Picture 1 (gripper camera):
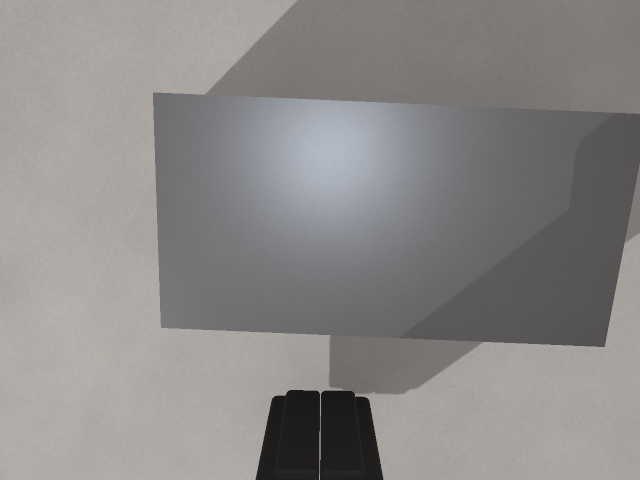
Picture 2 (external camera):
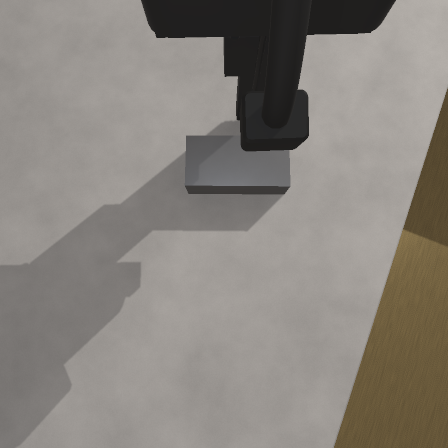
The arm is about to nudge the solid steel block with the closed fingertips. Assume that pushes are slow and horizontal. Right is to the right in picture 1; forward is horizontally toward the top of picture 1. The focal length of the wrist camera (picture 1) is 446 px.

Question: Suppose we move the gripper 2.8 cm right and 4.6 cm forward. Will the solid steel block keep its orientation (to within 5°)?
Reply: No.

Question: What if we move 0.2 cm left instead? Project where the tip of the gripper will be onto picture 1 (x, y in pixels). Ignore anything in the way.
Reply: [312, 424]
